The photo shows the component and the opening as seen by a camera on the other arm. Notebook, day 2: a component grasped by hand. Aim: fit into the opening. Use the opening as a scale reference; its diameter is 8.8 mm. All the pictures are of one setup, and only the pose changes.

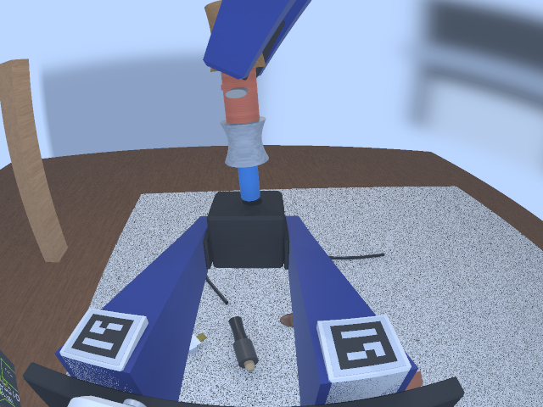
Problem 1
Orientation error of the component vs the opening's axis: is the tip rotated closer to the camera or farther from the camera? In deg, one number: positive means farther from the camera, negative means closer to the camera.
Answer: 1
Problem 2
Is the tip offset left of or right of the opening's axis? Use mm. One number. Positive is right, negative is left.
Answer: -0.6
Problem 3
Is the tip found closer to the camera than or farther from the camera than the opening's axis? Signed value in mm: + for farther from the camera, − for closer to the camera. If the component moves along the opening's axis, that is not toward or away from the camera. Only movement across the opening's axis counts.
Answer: -1.8
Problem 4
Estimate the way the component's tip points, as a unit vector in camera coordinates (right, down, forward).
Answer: [0.07, 0.88, 0.47]

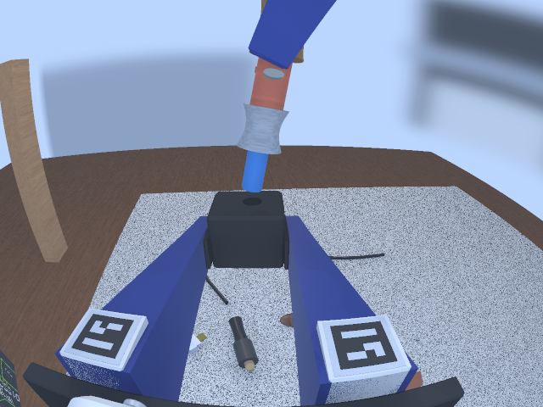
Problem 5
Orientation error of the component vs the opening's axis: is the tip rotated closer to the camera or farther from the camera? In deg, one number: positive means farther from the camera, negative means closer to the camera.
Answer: -5
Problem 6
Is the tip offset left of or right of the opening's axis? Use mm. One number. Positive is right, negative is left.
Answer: -0.1
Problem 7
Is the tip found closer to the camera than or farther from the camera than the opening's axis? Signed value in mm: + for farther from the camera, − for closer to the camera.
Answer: -6.3
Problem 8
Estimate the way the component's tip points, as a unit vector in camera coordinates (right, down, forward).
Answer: [-0.18, 0.92, 0.35]

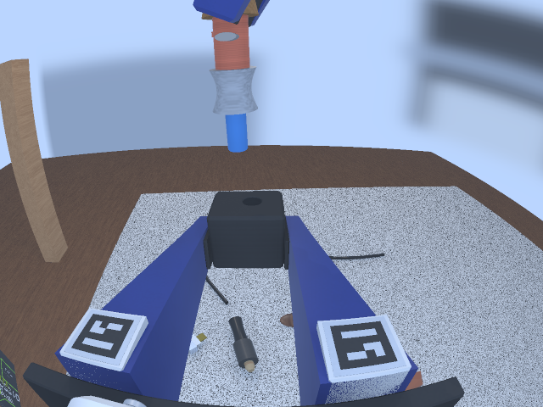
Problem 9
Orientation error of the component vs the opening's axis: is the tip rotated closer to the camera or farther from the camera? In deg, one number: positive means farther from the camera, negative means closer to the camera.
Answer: 6
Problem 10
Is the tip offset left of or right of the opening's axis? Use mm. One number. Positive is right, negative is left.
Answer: -5.3
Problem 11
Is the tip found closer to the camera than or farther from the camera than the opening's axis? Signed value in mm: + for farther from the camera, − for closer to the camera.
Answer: 2.3
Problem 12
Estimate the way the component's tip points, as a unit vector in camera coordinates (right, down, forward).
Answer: [0.03, 0.84, 0.55]

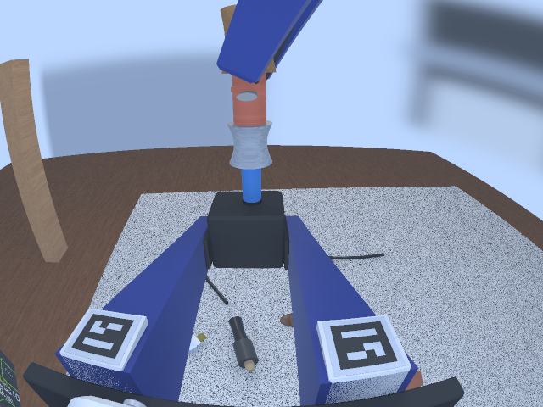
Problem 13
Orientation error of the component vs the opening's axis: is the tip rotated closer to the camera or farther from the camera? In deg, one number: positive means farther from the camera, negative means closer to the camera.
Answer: 0
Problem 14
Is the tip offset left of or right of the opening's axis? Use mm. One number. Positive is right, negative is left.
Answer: 0.0
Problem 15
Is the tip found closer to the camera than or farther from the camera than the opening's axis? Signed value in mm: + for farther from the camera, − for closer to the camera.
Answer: 0.0
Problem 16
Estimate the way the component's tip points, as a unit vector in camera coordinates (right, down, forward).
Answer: [0.01, 0.89, 0.46]
